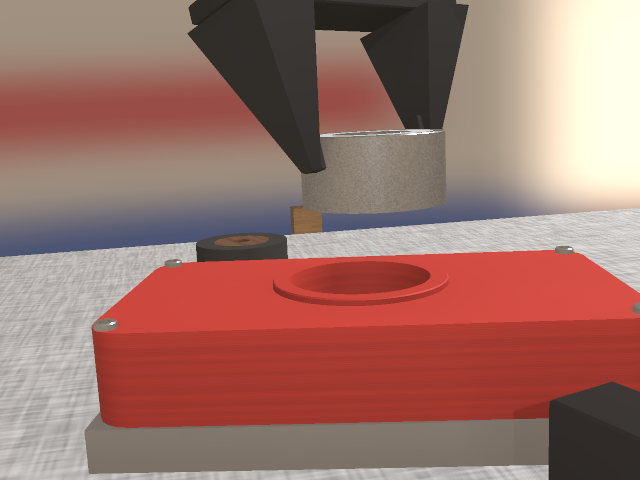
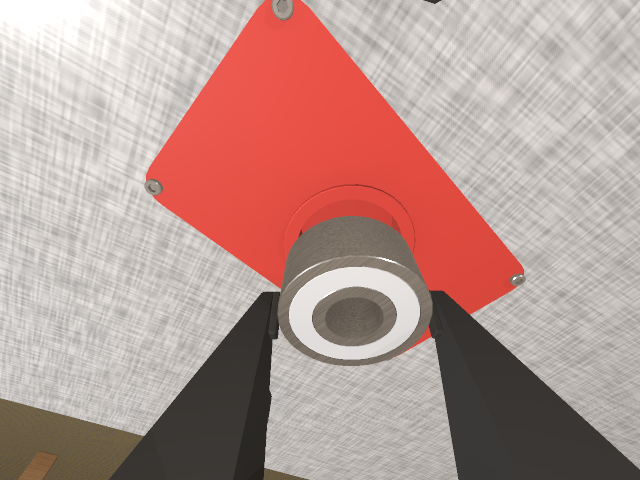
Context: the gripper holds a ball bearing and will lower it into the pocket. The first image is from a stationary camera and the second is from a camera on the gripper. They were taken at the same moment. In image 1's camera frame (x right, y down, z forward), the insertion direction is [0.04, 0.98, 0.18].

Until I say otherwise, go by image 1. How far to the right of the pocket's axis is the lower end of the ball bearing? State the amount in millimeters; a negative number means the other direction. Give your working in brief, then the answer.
Leading end at (374, 203), pocket at (359, 276)
Gap along the axis ≈ 24.8 mm
Pushed straight in, it lands at (376, 277)
Its miss has a component of 16.4 px right
Scale that way ≈ 3.0 px/mm
Offset = 16.4 / 3.0 = 5.5 mm
So: +5.5
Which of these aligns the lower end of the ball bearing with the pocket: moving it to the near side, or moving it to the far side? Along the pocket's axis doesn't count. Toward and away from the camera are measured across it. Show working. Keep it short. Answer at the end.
Image 1: leading end at (374, 203), pocket at (359, 276)
Image 2: leading end at (348, 272), pocket at (349, 247)
Let g be the gap along the axis, d the offset away from image 1's camera, and s the offset to the right in image 1
s ≈ 5.5 mm
In image 1 it looks 23.7 mm out along the axis: 0.97 g + 0.23 d = 23.7
In image 2 it looks -1.5 mm across the axis (right is positive): -0.82 d - 0.58 s = -1.5
Solving: g = 24.9 mm, d = -2.1 mm
So: Far side
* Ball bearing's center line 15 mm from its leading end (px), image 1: (372, 157)
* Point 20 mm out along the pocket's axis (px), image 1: (357, 217)
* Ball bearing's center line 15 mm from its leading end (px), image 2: (352, 300)
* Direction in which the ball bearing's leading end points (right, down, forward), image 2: [0.01, -0.53, 0.85]
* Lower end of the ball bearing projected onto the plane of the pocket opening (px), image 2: (344, 237)
